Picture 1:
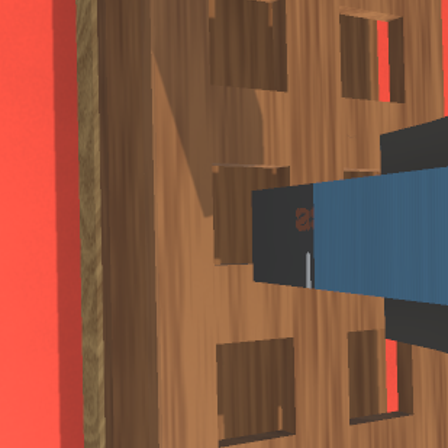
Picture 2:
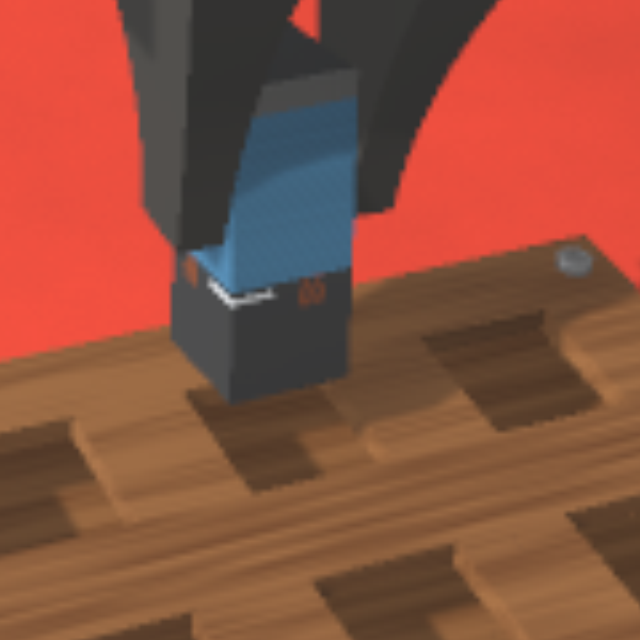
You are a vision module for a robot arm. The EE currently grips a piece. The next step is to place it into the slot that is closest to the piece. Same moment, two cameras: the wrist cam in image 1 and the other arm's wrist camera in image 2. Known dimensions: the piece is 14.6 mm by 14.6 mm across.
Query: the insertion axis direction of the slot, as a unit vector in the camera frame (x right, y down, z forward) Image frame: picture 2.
[-0.06, 0.86, 0.50]
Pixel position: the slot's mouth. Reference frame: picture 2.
(286, 424)
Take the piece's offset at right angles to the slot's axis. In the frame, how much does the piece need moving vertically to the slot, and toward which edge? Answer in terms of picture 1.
3.9 mm, toward the top edge
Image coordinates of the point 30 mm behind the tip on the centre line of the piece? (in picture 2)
(263, 119)
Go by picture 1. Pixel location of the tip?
(290, 235)
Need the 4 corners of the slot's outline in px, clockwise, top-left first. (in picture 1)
(212, 162), (289, 166), (291, 262), (214, 265)
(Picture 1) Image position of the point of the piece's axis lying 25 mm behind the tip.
(432, 235)
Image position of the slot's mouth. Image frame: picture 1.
(253, 214)
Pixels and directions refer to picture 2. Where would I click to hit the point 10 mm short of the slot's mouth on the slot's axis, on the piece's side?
(296, 356)
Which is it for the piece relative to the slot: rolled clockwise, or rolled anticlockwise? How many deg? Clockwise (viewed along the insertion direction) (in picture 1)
0 degrees
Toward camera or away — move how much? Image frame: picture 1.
1.5 mm away from the camera.
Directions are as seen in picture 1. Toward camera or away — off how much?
1.5 mm toward the camera.
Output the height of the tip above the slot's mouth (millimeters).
9.2 mm
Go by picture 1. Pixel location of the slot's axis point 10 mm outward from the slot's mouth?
(300, 211)
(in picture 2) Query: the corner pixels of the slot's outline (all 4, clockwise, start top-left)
(182, 391), (318, 360), (393, 459), (251, 494)
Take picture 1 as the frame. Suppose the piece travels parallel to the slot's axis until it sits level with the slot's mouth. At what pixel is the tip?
(247, 236)
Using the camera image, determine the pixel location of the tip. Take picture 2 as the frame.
(258, 361)
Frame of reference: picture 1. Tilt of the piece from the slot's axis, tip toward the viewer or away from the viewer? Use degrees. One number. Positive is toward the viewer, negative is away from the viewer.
-10
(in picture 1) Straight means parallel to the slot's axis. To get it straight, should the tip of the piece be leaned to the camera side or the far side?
Lean it 10° to the camera side.
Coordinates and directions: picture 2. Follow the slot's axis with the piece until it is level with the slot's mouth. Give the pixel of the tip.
(250, 424)
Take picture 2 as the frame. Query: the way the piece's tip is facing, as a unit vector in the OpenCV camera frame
[0.02, 0.93, 0.36]
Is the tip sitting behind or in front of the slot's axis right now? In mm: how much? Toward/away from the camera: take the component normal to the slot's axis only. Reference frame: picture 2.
in front, 1.0 mm
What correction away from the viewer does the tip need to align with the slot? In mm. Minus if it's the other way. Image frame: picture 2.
1.0
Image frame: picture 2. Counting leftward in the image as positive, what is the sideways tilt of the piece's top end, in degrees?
6°
